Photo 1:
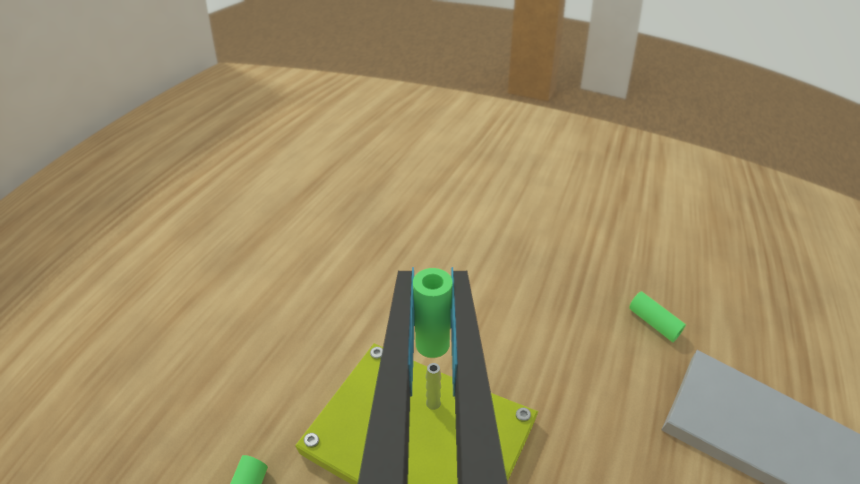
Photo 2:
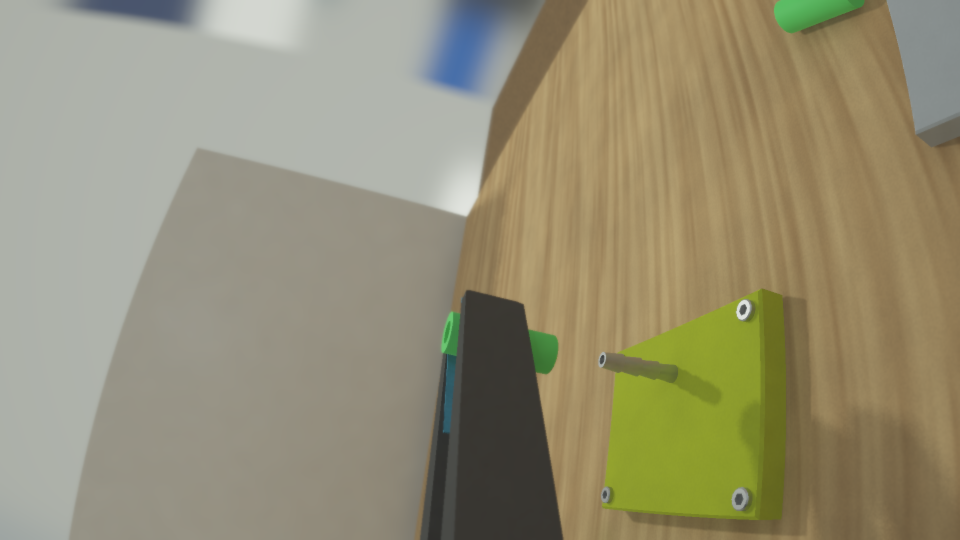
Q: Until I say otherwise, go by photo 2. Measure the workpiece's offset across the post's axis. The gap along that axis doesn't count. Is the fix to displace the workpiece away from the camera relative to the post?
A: Yes
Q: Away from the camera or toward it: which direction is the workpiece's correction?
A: Away from the camera.
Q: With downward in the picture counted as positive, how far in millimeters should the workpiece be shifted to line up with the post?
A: -2 mm
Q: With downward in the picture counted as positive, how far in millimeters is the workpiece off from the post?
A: +2 mm
